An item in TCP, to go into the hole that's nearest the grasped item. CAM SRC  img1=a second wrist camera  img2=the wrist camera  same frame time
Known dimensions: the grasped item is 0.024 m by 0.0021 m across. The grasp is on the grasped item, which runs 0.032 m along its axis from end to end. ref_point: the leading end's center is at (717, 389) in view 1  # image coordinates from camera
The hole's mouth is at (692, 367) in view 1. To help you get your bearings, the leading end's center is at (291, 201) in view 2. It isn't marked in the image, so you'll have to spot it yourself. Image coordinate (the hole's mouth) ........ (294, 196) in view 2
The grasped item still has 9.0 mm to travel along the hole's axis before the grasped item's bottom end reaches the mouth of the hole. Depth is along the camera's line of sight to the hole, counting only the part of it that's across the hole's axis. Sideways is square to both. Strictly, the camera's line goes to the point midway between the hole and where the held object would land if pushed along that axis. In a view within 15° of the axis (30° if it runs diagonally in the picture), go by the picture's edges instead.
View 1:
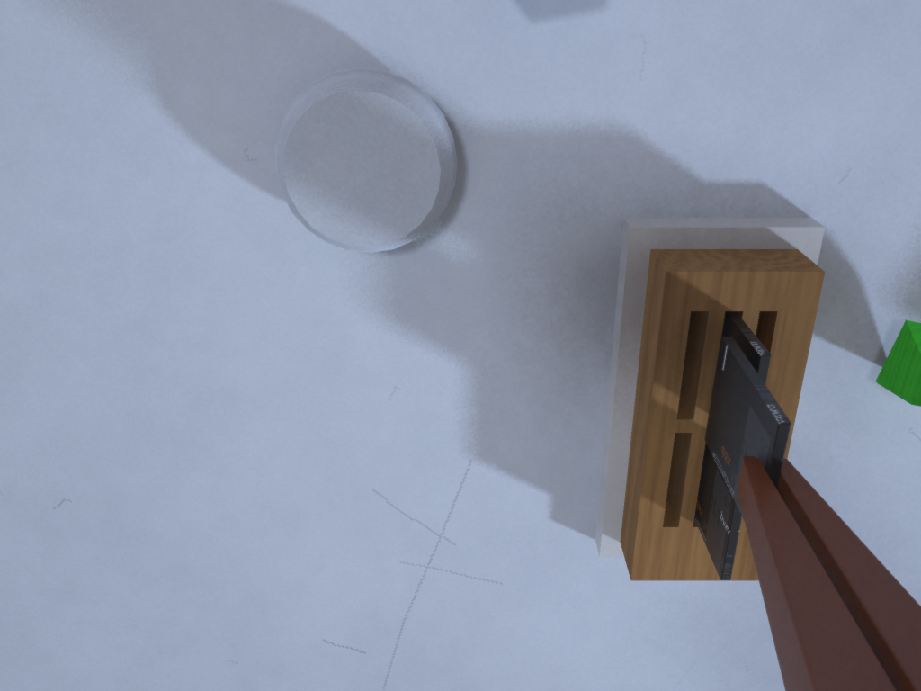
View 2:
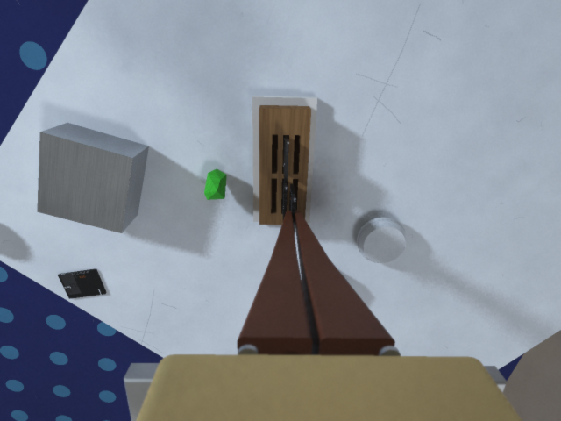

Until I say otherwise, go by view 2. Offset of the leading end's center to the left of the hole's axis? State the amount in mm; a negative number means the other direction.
3

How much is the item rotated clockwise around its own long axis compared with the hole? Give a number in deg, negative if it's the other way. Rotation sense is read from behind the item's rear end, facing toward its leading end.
0

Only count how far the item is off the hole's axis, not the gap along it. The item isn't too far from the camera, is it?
No, it isn't.

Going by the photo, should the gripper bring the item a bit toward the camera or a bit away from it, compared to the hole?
A bit away from the camera, 1 mm.

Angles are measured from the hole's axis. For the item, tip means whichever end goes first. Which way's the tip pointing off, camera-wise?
Away from the camera.

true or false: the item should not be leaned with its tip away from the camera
true

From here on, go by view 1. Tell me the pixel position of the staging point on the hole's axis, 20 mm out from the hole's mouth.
(719, 414)

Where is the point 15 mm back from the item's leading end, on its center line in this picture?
(740, 429)

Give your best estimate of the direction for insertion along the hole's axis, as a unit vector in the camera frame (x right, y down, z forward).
[0.00, -0.42, 0.91]

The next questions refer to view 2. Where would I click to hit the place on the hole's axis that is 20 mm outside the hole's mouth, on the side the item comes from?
(296, 208)

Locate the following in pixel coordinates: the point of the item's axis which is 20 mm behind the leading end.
(292, 212)

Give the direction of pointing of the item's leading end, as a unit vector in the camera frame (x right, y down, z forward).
[-0.01, -0.38, 0.92]

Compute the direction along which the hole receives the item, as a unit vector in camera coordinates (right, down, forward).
[-0.01, -0.41, 0.91]

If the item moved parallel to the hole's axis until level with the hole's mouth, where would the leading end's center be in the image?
(290, 196)

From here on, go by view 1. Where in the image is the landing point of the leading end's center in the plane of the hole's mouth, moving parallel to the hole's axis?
(705, 369)

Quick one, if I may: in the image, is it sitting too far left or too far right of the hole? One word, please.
right

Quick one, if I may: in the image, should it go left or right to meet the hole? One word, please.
left
